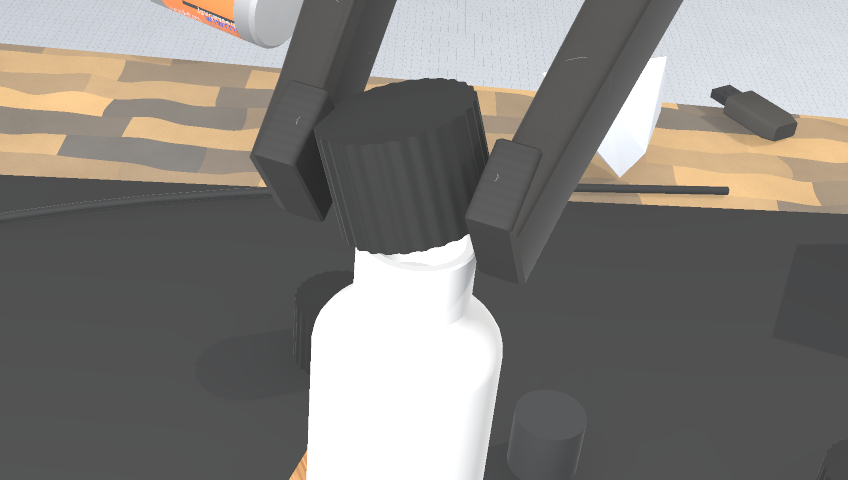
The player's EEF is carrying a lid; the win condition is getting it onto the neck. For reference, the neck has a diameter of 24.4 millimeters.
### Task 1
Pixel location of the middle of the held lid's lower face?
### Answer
(419,215)

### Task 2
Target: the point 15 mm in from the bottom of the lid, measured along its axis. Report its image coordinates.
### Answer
(403,145)

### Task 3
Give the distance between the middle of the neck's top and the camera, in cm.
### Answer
23.3 cm

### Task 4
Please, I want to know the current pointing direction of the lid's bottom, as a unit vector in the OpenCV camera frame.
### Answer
[0.20, 0.87, 0.45]

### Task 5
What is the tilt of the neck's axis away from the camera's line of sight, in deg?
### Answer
55

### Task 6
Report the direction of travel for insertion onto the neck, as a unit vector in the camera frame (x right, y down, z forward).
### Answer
[-0.08, 0.82, 0.57]

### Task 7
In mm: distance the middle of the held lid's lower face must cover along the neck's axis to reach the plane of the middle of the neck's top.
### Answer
5.1 mm

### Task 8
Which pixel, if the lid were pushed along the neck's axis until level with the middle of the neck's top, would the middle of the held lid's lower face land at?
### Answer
(417,236)

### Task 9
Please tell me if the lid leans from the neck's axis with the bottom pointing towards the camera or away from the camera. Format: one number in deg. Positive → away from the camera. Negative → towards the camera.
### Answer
-7

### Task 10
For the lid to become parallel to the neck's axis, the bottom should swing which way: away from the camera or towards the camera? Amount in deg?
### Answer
7° away

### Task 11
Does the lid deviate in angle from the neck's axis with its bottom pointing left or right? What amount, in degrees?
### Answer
17° right

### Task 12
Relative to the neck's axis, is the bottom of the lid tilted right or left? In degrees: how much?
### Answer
17° right

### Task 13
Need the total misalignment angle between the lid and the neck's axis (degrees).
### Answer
18
